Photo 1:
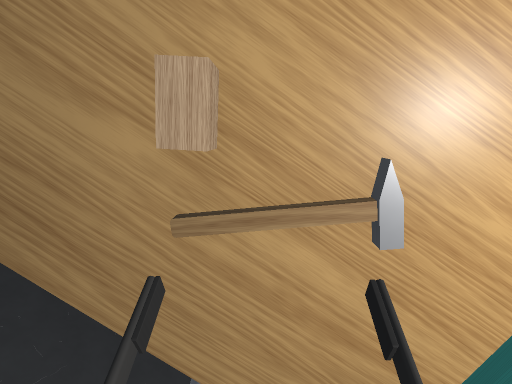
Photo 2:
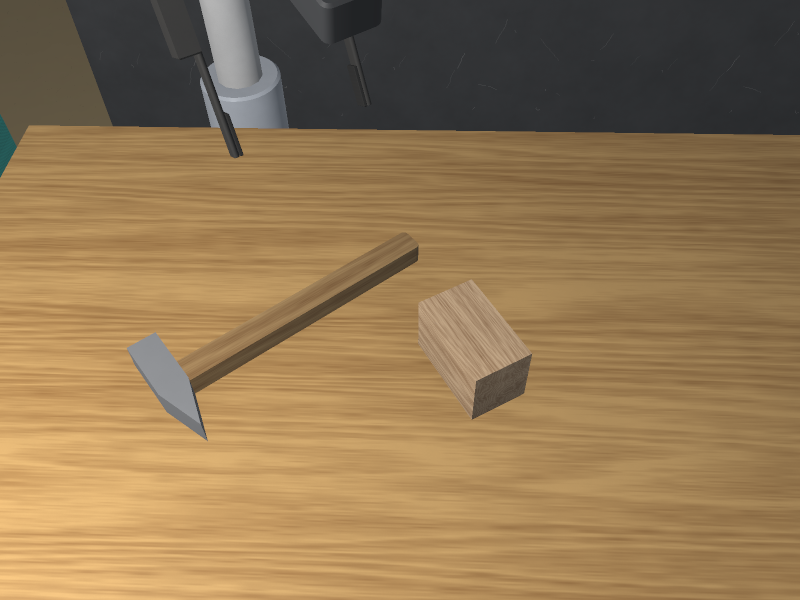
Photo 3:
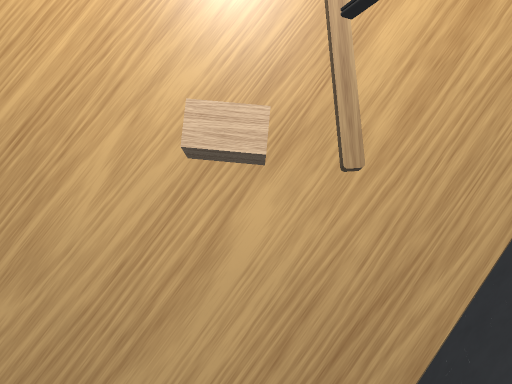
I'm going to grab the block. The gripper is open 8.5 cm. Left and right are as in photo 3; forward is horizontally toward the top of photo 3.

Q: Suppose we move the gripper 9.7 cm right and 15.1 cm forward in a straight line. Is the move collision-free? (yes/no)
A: yes
